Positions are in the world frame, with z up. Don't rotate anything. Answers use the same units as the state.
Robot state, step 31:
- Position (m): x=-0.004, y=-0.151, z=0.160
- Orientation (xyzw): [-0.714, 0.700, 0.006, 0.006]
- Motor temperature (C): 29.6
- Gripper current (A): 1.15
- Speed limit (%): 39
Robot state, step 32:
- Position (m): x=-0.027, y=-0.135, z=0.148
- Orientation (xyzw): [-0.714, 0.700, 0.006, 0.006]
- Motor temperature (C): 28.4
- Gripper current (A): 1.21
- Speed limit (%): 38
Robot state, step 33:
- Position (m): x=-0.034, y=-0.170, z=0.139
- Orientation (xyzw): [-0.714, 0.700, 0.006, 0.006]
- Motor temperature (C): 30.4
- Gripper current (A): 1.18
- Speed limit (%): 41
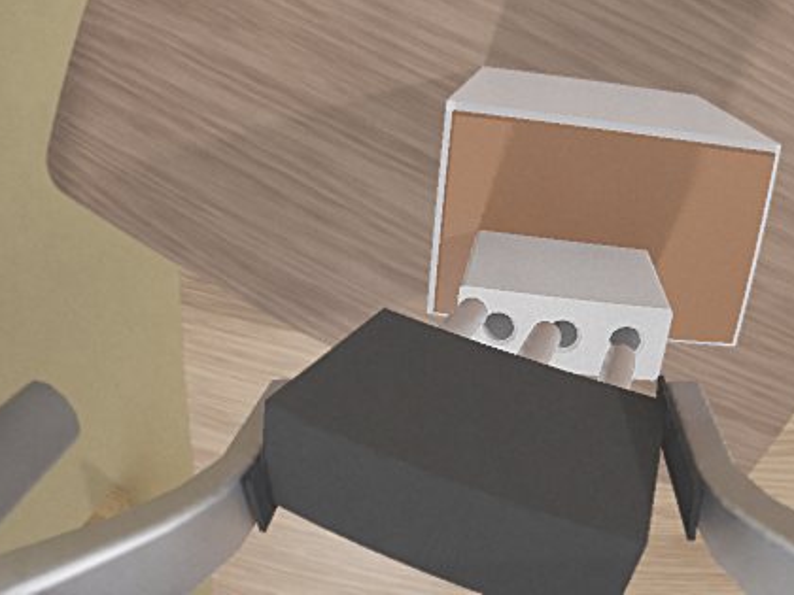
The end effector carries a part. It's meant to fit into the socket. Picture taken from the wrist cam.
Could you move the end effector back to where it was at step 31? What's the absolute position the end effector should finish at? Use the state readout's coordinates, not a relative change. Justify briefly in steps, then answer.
Now at x=-0.034, y=-0.170, z=0.139
Move by x=0.030, y=0.019, z=0.021
x: -0.034 + 0.030 = -0.004
y: -0.170 + 0.019 = -0.151
z: 0.139 + 0.021 = 0.160
So: x=-0.004, y=-0.151, z=0.160

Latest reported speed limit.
41%

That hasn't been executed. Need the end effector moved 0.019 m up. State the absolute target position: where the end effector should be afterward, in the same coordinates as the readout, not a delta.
x=-0.034, y=-0.170, z=0.158
